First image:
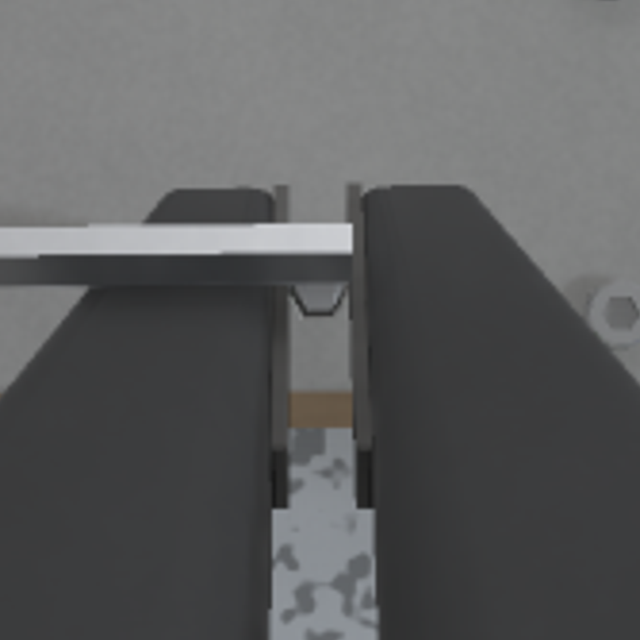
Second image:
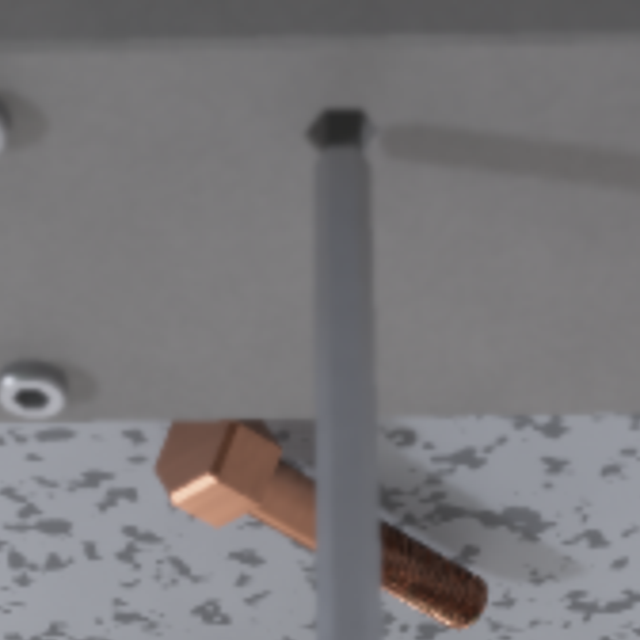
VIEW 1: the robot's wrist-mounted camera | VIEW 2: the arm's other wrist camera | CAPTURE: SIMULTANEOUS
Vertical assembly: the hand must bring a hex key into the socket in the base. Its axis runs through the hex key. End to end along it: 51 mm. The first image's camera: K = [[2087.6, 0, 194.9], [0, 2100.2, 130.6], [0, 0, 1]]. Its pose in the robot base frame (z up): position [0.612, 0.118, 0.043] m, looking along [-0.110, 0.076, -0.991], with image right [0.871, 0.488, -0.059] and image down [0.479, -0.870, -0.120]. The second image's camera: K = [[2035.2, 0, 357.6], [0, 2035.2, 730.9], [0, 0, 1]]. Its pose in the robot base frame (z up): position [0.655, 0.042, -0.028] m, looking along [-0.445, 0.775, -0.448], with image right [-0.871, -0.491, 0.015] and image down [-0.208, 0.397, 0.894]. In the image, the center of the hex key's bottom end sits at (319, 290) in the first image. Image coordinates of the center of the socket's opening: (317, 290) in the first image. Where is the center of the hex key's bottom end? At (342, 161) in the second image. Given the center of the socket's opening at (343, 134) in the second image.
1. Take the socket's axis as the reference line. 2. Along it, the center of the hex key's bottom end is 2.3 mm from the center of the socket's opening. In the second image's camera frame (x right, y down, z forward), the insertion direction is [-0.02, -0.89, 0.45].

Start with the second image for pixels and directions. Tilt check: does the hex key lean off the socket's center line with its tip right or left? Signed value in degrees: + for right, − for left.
0
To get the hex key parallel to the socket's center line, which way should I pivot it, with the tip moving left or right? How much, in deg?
0 degrees
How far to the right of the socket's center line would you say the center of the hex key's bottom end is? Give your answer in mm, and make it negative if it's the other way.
-0.1
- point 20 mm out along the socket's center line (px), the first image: (317, 277)
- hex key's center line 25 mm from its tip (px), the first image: (319, 275)
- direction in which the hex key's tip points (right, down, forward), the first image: [0.06, 0.11, 0.99]
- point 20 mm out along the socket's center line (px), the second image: (348, 406)
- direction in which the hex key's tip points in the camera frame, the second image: [-0.02, -0.89, 0.45]
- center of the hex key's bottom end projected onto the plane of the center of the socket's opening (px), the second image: (341, 133)
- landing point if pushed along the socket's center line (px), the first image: (319, 292)
